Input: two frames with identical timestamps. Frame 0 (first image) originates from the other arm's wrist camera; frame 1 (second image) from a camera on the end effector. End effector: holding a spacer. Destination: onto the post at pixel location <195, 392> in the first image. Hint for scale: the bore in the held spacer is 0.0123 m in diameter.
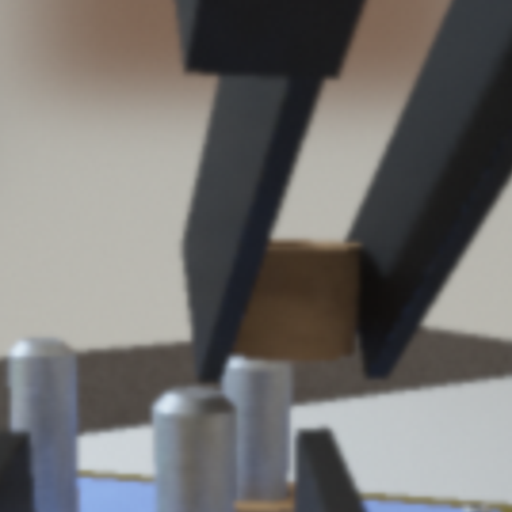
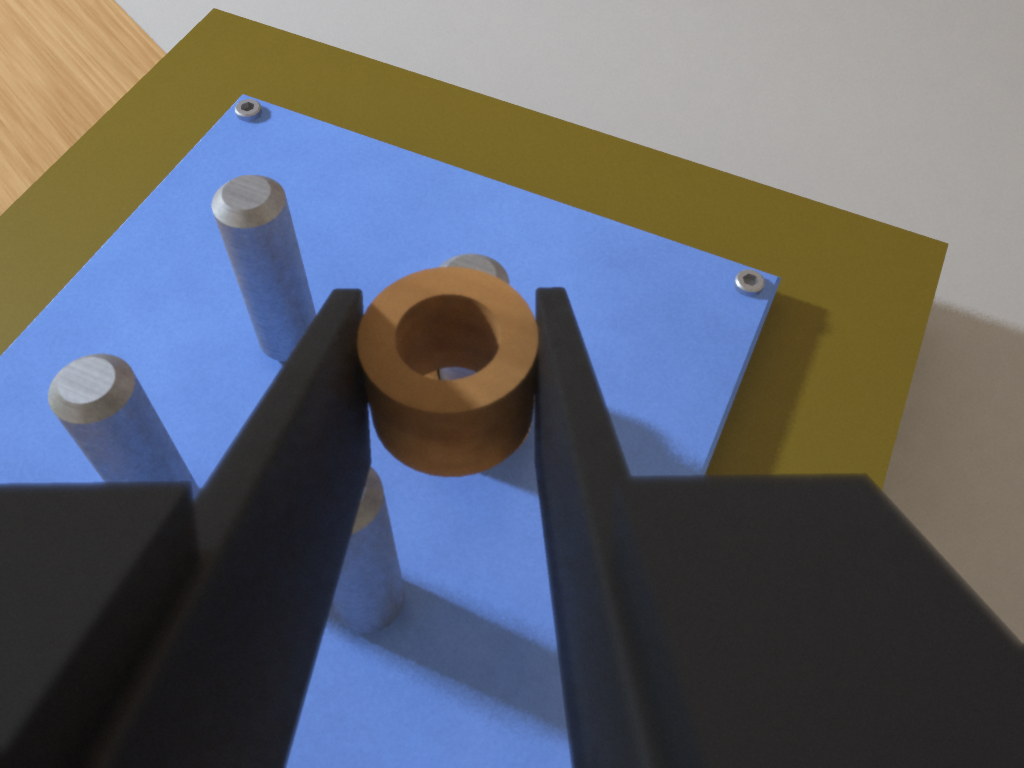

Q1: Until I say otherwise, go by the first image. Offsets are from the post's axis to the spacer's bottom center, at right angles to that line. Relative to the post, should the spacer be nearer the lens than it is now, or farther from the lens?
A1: Nearer
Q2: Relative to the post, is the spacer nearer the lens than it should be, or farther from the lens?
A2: Farther
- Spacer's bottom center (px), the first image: (283, 351)
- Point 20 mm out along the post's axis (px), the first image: (196, 243)
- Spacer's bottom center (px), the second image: (452, 406)
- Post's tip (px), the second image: (336, 488)
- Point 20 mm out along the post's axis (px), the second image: (310, 404)
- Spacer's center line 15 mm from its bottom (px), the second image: (448, 337)
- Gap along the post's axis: 4 mm
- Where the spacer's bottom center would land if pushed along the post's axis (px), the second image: (453, 422)
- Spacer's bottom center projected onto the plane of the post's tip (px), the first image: (283, 378)
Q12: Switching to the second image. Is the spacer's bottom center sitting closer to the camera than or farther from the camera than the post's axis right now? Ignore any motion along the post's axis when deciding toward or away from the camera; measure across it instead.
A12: Farther
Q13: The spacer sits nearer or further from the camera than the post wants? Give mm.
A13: Further, 7 mm.
